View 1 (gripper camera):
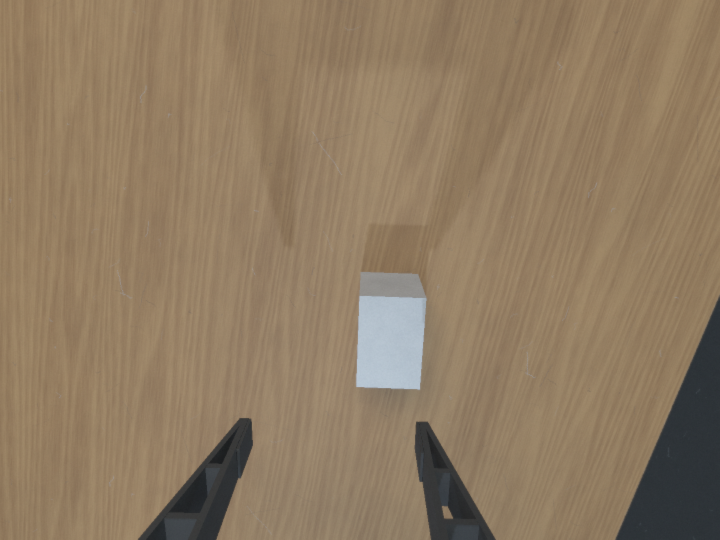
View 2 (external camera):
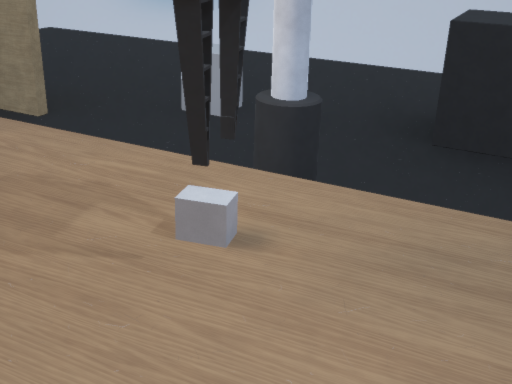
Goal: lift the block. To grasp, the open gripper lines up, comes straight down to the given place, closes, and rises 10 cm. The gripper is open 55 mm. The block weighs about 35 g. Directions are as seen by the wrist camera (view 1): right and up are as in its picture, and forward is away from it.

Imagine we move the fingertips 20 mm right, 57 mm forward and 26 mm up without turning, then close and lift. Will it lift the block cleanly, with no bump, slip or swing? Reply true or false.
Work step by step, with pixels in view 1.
Open fingertips: [323, 333] and [445, 335]
Their height above the table: 16 mm
Way in: clear.
The fingers overlap it by 19 mm from their tips.
Width at the pads: 27 mm
Once gripped, the pads press on it head-on.
Weight: about 35 g
Center of mass: [388, 327], 4 mm horizontally from the middle of where it's gripped
The pads can hold that.
Answer: true

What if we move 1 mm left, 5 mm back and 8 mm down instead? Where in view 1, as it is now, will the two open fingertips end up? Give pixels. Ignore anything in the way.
[244, 462] and [412, 465]

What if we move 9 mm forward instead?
[258, 423] and [412, 426]

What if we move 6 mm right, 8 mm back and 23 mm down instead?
[266, 509] and [437, 513]

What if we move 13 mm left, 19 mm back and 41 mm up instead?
[196, 316] and [379, 319]

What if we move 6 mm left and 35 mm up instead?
[233, 329] and [395, 331]

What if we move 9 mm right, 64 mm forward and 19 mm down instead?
[301, 427] and [418, 430]

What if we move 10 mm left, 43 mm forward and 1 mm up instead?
[250, 397] and [380, 400]

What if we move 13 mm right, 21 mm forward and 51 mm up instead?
[297, 280] and [442, 282]
